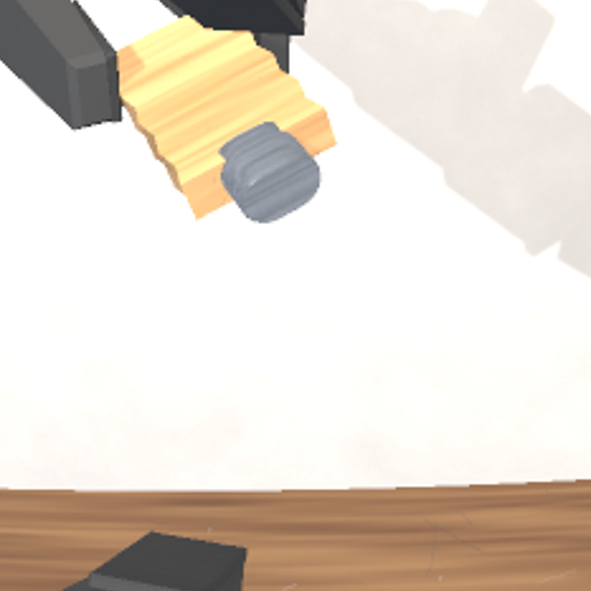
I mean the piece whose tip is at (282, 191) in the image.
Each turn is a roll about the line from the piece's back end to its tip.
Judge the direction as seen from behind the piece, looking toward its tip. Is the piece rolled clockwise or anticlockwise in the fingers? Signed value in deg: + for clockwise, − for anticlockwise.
+17.1

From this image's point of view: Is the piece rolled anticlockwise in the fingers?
yes

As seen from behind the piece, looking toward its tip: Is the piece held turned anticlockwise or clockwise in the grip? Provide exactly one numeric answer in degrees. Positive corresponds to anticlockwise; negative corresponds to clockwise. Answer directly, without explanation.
-17.1

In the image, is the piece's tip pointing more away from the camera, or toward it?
toward
